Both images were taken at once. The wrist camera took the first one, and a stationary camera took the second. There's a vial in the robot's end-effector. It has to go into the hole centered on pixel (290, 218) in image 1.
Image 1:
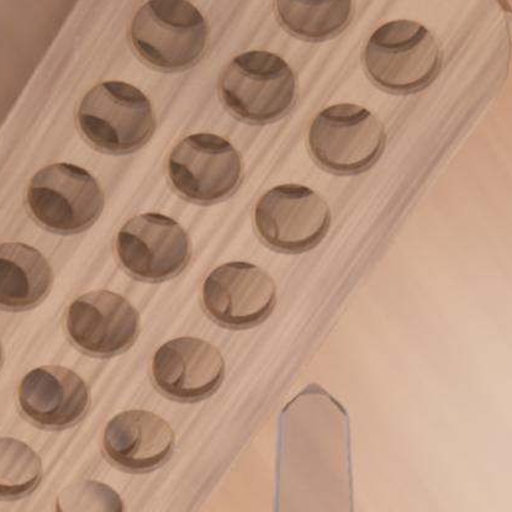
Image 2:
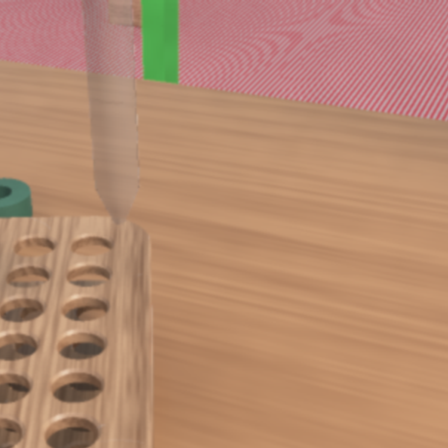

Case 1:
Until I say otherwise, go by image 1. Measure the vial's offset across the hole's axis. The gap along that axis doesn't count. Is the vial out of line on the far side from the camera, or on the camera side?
On the far side from the camera, 15.1 mm.
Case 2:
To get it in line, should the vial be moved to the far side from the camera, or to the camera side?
To the camera side, 15.1 mm.
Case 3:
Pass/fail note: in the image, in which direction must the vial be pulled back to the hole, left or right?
Left
